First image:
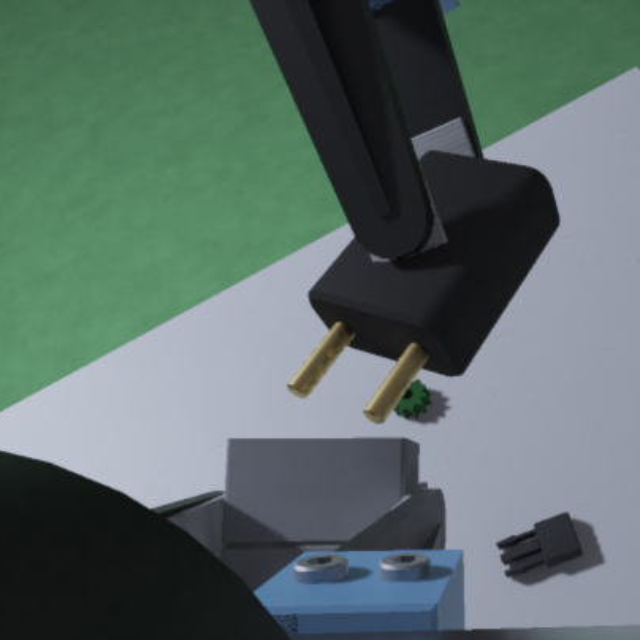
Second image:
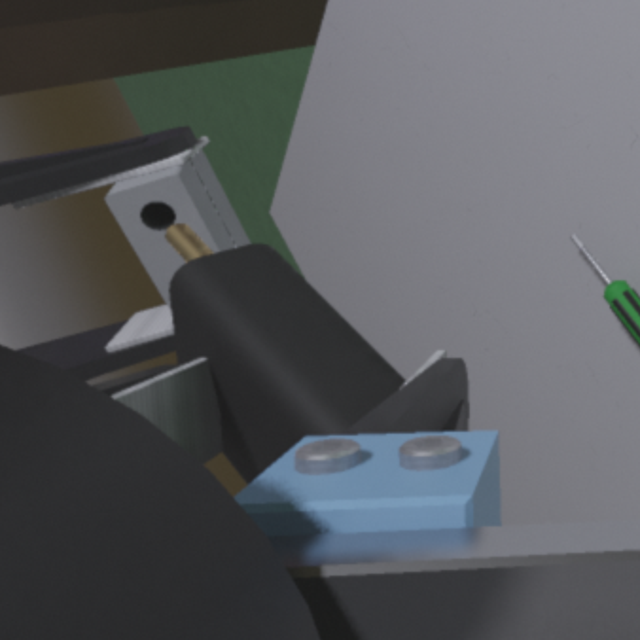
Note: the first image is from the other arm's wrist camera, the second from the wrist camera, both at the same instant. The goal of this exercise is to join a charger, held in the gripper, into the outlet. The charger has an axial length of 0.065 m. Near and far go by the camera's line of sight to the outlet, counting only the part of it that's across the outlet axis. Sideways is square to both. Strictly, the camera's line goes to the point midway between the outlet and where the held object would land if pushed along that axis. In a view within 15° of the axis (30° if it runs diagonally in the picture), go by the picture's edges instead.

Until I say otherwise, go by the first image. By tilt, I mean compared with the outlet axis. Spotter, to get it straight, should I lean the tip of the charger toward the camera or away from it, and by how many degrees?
Away from the camera, 11°
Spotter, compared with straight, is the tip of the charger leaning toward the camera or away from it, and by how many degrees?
Toward the camera, 11°
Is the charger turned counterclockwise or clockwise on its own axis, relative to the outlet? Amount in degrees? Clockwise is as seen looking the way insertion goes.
18° clockwise
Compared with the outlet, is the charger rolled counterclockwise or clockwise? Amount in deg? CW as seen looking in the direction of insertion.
18° clockwise
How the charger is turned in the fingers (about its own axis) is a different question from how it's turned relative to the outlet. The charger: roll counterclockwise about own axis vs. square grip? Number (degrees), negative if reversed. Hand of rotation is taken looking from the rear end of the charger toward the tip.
-17
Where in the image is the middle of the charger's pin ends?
(332, 405)
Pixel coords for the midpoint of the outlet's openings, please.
(328, 441)
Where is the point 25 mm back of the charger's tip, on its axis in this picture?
(402, 311)
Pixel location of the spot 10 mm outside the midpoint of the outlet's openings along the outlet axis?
(330, 389)
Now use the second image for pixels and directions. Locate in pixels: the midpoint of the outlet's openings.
(183, 260)
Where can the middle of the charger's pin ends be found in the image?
(181, 273)
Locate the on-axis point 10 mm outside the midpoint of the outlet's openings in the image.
(177, 276)
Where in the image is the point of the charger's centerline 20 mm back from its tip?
(234, 333)
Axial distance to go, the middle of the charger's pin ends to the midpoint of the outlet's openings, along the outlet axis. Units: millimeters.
6.9 mm
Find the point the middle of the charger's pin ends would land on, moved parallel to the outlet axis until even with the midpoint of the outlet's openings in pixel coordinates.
(184, 262)
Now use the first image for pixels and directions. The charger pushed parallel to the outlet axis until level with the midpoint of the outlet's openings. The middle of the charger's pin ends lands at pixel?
(331, 441)
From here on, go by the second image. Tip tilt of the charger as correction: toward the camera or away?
As correction, the tip should be tilted 9° away from the camera.
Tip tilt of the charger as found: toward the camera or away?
As found, the tip is tilted 9° toward the camera.
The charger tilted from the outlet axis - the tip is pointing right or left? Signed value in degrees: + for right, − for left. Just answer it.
-31
